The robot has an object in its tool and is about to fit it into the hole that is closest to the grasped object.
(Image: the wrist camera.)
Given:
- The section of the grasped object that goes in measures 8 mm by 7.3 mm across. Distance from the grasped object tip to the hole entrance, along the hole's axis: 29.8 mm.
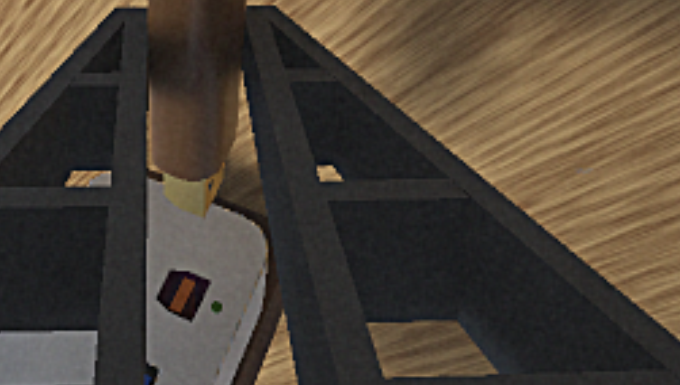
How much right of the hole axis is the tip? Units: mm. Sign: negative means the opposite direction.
1
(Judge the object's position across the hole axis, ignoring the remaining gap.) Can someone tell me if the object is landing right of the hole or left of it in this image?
It's landing right of it.
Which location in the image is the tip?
(192, 190)
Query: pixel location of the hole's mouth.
(182, 292)
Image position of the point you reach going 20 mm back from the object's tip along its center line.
(194, 107)
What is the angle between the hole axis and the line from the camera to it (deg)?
30
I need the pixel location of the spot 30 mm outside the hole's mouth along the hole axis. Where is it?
(183, 190)
